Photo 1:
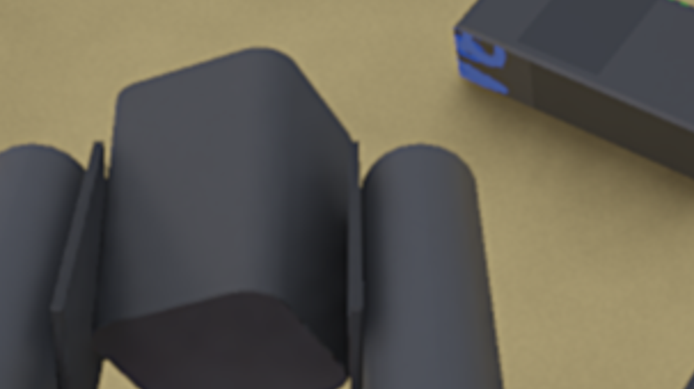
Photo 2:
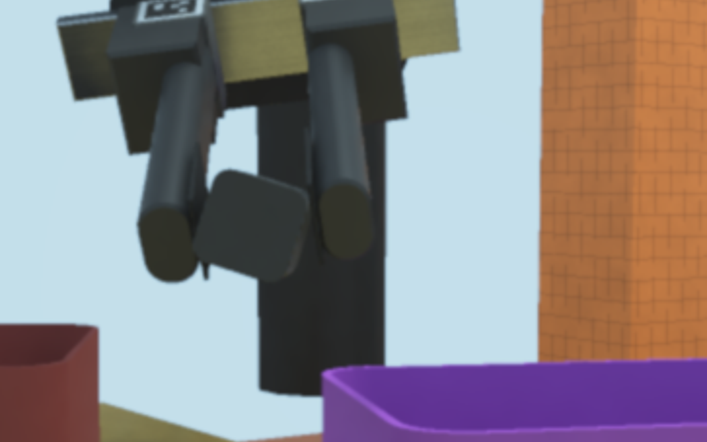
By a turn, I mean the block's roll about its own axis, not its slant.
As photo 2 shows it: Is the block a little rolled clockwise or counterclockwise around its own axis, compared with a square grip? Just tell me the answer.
clockwise
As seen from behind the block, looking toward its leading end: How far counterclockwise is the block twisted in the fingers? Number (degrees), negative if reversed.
26
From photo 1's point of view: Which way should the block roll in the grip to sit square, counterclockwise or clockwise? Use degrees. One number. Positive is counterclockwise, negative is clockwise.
-26
